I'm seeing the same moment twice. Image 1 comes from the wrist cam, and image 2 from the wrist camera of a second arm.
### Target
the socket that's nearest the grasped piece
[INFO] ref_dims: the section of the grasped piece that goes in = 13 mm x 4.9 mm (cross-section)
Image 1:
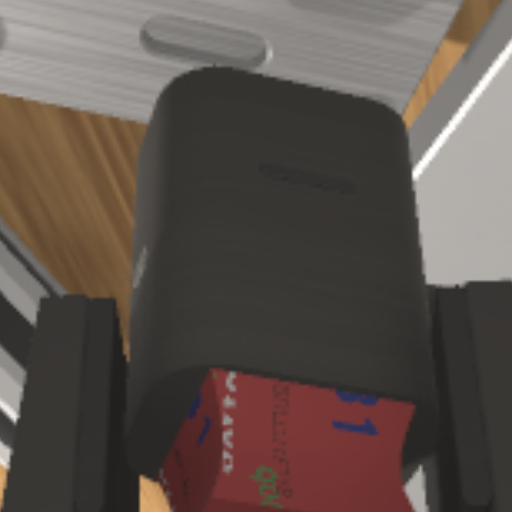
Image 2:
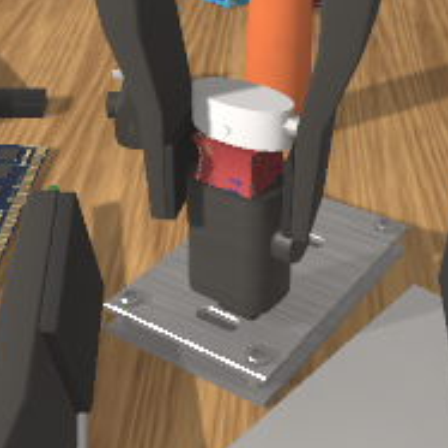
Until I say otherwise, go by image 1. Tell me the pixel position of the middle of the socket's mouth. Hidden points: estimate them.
[206, 45]

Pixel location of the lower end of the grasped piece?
[269, 94]

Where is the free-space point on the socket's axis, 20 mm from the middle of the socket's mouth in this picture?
[205, 187]

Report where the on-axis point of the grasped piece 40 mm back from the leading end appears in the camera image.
[280, 425]

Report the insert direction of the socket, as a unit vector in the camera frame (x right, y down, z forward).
[0.01, -0.79, 0.61]

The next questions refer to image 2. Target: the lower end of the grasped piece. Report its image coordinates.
[238, 309]

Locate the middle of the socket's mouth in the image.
[217, 318]

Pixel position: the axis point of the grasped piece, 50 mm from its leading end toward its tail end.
[241, 143]

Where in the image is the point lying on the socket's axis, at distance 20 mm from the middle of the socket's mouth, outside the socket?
[217, 258]

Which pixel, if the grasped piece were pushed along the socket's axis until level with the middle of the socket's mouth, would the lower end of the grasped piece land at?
[238, 326]

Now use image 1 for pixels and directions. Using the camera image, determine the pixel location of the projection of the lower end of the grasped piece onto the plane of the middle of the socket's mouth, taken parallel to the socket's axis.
[267, 55]

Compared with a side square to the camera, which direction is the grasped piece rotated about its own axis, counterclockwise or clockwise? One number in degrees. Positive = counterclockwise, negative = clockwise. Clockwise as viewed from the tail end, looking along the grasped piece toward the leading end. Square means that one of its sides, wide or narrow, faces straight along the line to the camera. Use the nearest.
-20

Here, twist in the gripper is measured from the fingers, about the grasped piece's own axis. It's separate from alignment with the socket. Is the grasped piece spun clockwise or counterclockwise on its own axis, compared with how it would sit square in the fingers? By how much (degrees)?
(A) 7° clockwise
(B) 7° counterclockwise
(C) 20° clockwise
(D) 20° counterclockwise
C

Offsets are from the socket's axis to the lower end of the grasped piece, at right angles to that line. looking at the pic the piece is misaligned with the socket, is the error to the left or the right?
to the right

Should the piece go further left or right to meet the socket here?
left
